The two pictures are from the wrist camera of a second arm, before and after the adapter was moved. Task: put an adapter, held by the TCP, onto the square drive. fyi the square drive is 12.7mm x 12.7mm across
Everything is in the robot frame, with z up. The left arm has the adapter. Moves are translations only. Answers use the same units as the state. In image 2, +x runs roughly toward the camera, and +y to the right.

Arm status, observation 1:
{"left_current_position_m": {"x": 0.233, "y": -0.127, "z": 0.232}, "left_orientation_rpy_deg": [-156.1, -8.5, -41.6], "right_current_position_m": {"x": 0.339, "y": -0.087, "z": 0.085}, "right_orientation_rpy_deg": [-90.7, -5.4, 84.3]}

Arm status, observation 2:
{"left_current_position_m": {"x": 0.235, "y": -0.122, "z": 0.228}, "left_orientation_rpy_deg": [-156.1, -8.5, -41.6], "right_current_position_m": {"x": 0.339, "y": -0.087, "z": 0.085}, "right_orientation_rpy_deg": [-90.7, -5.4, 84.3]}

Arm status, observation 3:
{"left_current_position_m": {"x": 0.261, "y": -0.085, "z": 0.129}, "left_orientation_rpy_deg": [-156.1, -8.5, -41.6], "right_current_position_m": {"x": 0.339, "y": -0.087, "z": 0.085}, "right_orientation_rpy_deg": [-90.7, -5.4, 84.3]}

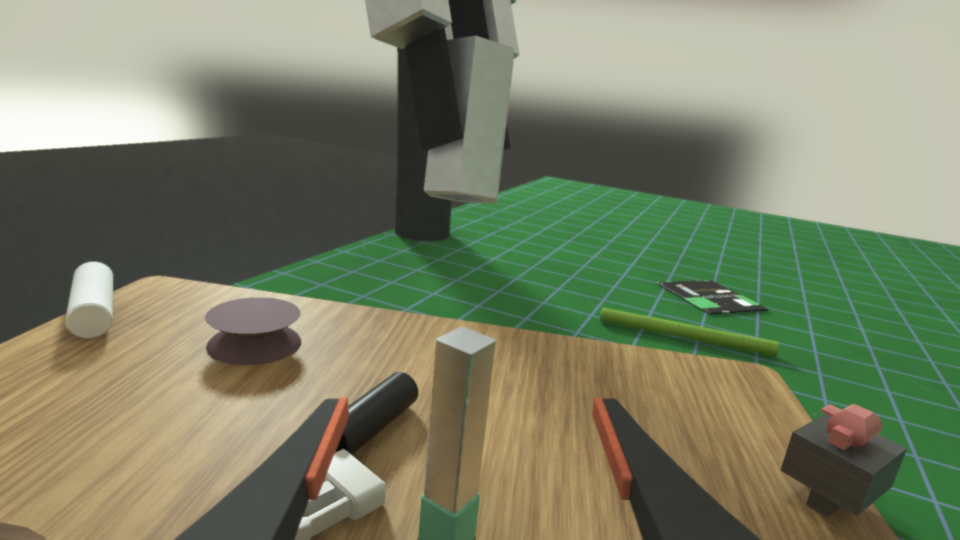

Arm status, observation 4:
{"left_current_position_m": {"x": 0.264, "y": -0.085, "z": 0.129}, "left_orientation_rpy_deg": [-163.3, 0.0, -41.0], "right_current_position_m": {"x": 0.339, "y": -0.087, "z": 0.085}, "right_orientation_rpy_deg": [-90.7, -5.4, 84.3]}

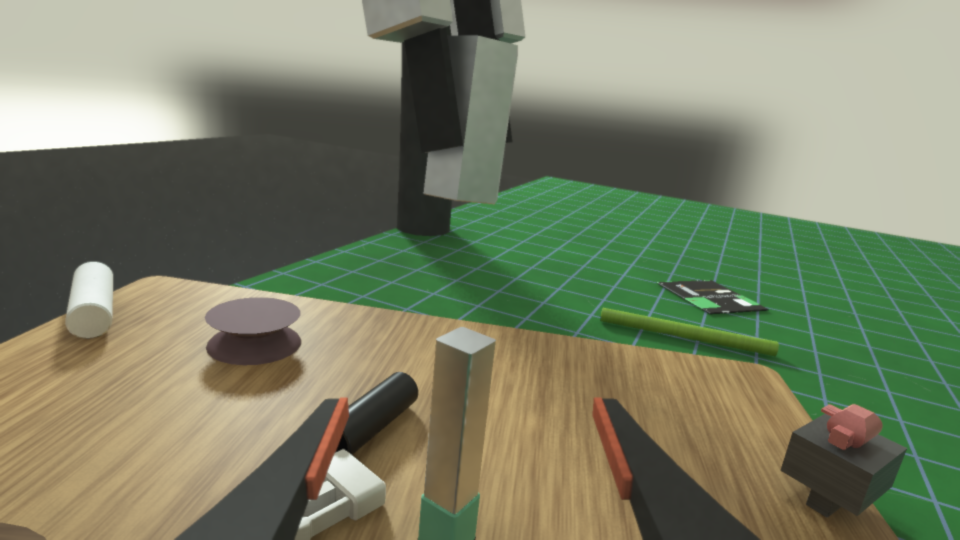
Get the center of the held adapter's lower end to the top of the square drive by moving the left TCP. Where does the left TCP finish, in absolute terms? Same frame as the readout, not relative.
{"x": 0.295, "y": -0.083, "z": 0.095}
